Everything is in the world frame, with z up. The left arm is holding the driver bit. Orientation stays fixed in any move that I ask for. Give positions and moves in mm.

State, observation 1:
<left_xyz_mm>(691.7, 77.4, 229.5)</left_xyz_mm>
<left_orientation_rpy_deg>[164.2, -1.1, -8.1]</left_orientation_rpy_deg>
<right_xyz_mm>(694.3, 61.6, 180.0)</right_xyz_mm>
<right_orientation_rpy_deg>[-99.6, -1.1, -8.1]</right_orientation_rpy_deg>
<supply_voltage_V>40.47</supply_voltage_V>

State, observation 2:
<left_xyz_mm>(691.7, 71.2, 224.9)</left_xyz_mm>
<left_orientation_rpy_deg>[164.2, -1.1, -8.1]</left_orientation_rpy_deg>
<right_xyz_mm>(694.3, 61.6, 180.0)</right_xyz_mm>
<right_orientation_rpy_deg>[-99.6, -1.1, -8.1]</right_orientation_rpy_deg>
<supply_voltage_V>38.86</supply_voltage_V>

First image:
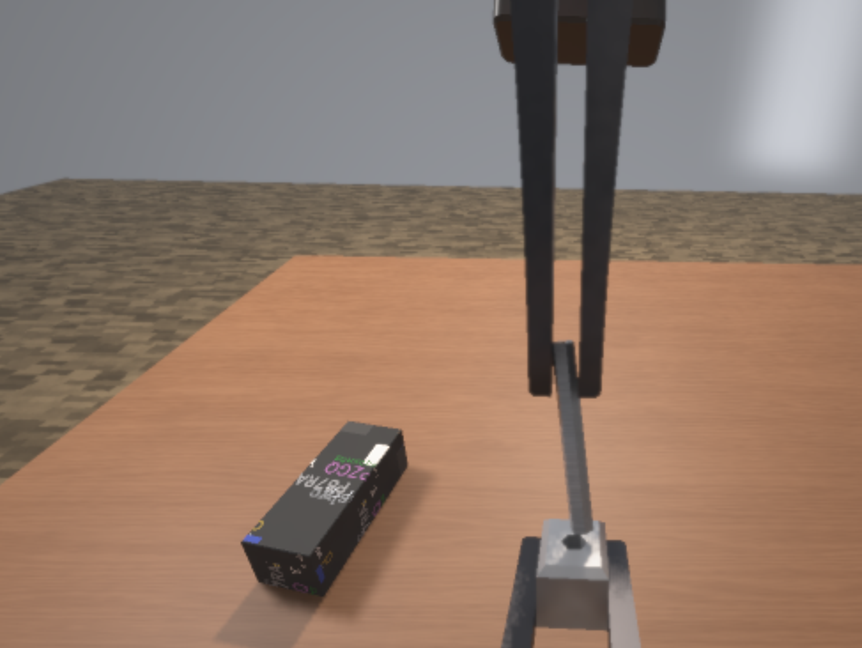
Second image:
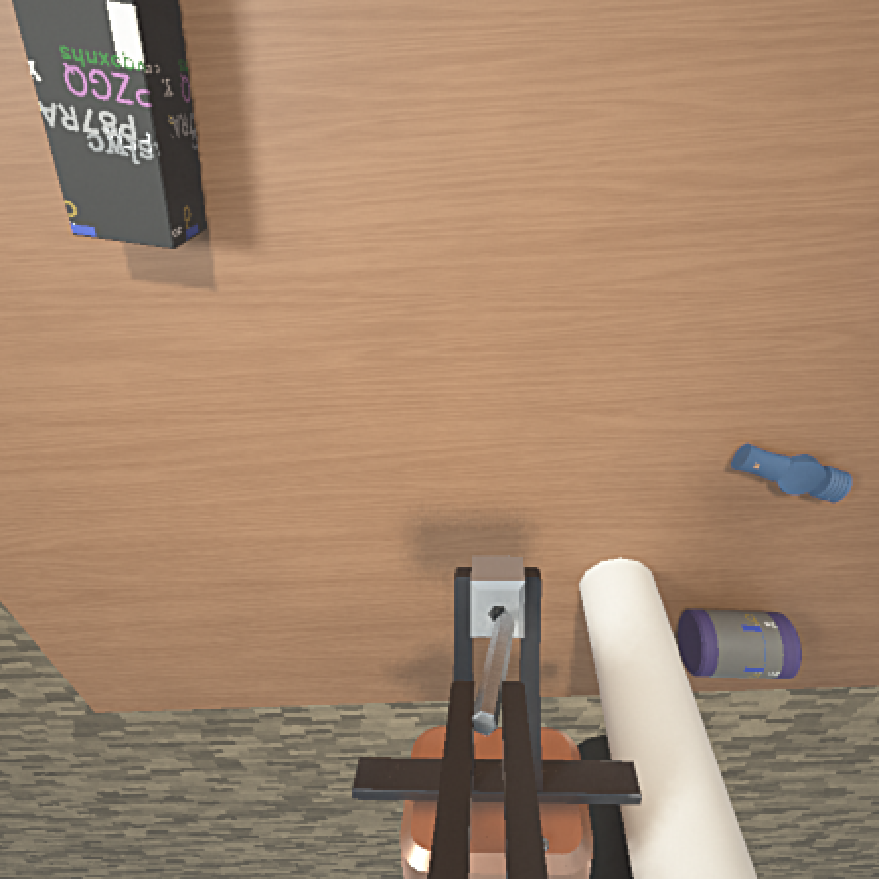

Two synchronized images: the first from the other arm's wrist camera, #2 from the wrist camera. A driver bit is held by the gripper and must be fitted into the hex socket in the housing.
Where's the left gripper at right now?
(691.7, 71.2, 224.9)
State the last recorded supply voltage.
38.86 V
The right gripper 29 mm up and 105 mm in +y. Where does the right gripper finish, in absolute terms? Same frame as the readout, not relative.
(694.3, 166.6, 209.0)
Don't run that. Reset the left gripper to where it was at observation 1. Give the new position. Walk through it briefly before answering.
Now at (691.7, 71.2, 224.9)
Move by (0.0, 6.2, 4.6)
x: 691.7 + 0.0 = 691.7
y: 71.2 + 6.2 = 77.4
z: 224.9 + 4.6 = 229.5
Answer: (691.7, 77.4, 229.5)
